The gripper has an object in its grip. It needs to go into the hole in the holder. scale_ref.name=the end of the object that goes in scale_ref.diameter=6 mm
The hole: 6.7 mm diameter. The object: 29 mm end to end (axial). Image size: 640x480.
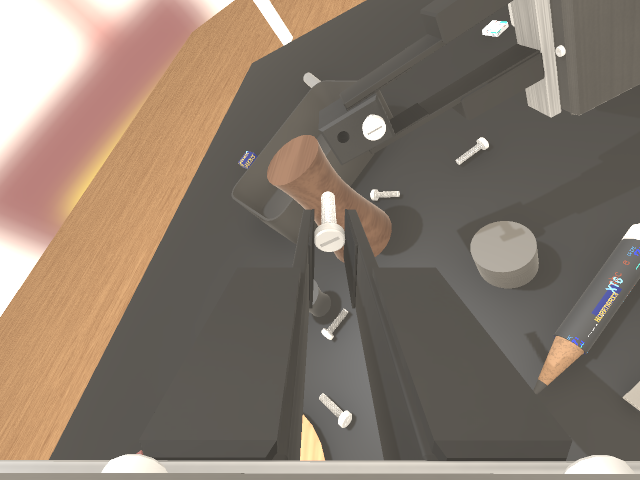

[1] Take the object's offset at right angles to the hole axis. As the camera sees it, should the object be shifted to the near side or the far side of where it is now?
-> the near side
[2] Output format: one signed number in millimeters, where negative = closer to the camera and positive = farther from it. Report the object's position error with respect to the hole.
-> 3.6
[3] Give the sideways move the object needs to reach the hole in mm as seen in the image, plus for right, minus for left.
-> +9.5 mm
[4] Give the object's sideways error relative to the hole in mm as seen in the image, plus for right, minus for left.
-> -9.5 mm
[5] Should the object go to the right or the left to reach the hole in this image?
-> The right
